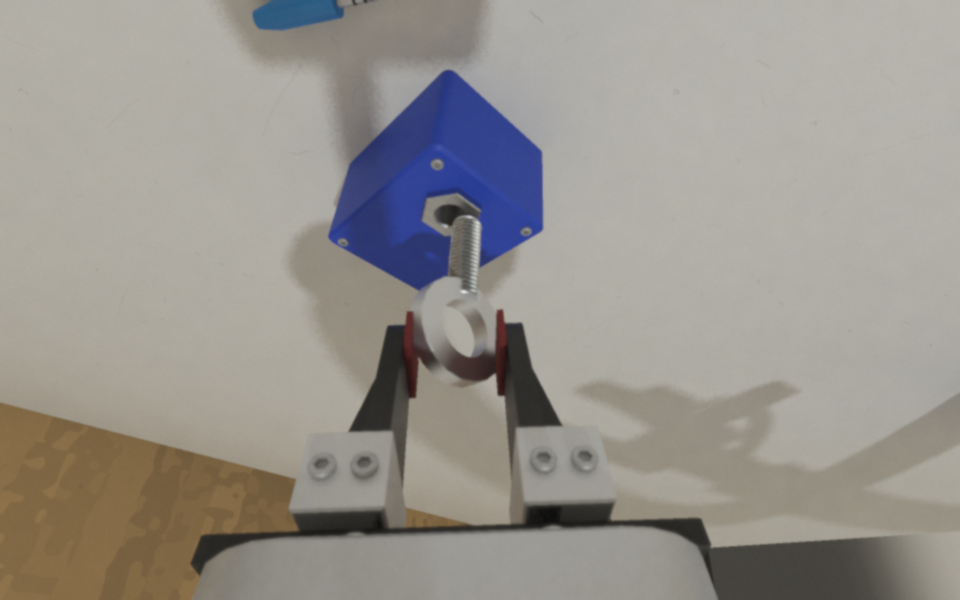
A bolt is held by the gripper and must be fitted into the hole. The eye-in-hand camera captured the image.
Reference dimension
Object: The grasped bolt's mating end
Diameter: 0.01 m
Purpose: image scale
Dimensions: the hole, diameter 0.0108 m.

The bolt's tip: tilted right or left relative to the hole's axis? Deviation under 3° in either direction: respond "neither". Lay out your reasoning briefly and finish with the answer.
Tip at (467, 224)
50 mm back along its center line: (457, 357)
If it were straight, that would be at (454, 354)
The difference has a component of 3.3 px right
At about 3.5 px/mm, that's 3.3 / 3.5 = 0.9 mm
Its back end leans asin(0.9 / 50) = 1° that way, so its tip points left
Final answer: neither
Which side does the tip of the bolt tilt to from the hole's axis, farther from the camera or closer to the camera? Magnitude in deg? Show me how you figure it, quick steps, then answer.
If it were straight, the bolt would be seen about 48° from end-on
It's seen about 49° from end-on
Its back end leans 49 - 48 = 1° farther from the camera, so its tip points closer to the camera
Final answer: closer, 1°
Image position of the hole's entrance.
(450, 216)
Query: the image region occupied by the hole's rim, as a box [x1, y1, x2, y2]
[435, 205, 466, 227]
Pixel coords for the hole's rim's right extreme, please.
(466, 218)
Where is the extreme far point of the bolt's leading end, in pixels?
(465, 233)
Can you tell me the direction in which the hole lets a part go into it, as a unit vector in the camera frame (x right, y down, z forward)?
[0.06, -0.83, 0.56]
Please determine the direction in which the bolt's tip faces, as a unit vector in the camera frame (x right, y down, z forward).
[0.04, -0.84, 0.54]
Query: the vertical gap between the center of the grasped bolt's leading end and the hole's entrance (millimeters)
2.8 mm
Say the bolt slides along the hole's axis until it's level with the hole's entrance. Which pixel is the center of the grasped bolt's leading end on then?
(467, 218)
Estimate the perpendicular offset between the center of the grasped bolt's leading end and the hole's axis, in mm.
5.9 mm
